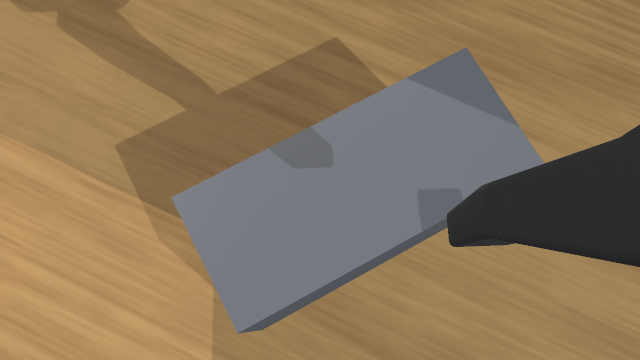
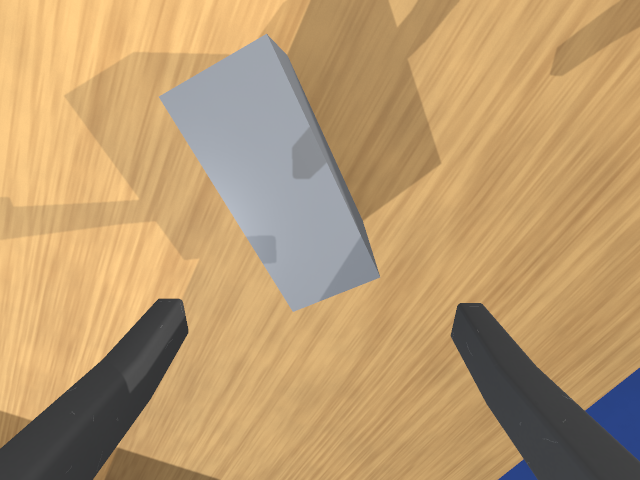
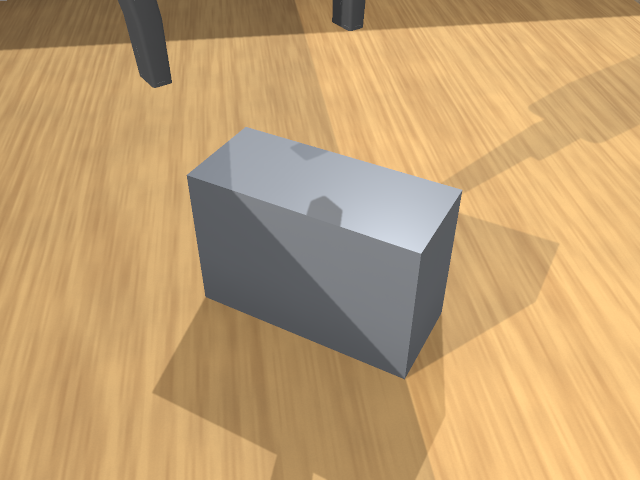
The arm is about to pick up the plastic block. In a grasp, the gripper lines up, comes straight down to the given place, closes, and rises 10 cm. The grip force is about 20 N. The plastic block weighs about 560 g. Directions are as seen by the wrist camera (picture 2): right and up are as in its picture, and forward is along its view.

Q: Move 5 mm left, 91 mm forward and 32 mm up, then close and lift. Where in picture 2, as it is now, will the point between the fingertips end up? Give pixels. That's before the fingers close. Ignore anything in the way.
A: [311, 232]

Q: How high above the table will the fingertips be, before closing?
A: 60 mm

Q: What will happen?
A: It swings in the fingers, since they grip too far from its center of mass.
